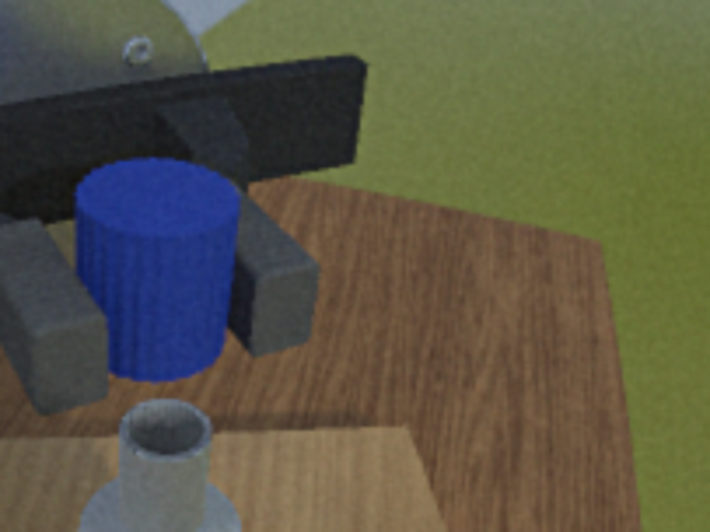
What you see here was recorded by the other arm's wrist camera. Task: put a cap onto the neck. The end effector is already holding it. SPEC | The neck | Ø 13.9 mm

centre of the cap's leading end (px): (150, 335)
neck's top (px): (166, 427)
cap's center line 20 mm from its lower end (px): (157, 204)
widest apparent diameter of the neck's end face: 93 px
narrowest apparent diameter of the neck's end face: 63 px
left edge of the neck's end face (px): (119, 426)
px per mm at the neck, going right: 6.7
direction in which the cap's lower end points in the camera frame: [-0.05, 0.77, 0.64]
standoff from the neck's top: 19 mm
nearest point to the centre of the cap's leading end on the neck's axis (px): (171, 325)
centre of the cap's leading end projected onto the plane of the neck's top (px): (146, 437)
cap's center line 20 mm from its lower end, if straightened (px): (154, 204)

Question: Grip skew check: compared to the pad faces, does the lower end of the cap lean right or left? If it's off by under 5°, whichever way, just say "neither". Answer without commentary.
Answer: neither

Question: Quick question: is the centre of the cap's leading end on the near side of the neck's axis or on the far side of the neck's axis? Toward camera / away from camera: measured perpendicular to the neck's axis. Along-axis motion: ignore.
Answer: near side

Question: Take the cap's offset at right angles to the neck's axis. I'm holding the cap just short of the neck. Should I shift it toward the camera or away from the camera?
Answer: I should shift it away from the camera.

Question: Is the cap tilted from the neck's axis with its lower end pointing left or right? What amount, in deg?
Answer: left, 1°
